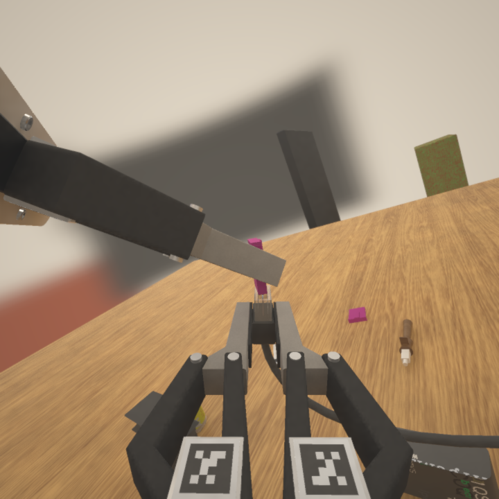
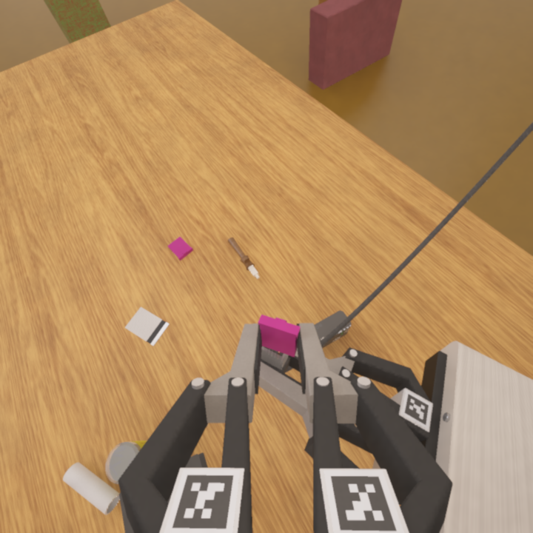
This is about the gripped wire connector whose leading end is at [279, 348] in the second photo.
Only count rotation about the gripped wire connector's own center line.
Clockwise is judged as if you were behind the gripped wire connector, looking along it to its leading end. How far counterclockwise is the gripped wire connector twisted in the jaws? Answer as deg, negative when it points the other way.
-21

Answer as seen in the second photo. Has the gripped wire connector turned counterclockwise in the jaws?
No

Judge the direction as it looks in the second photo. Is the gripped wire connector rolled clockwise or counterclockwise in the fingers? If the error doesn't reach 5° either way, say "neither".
Clockwise
